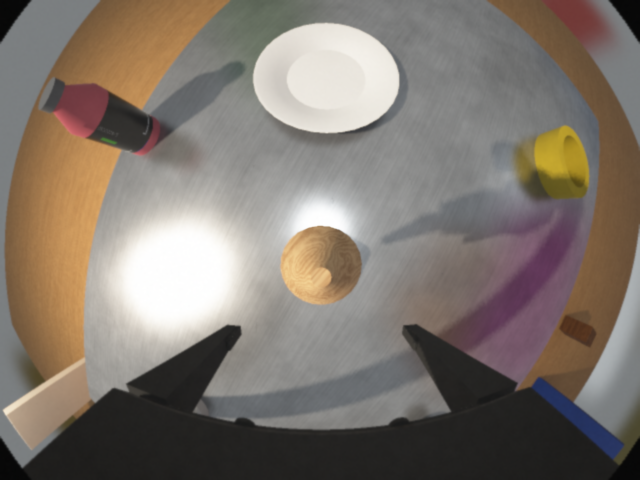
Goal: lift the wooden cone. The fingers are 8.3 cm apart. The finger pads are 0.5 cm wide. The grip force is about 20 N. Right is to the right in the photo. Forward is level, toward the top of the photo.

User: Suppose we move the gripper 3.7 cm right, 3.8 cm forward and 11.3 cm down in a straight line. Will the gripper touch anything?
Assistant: Yes
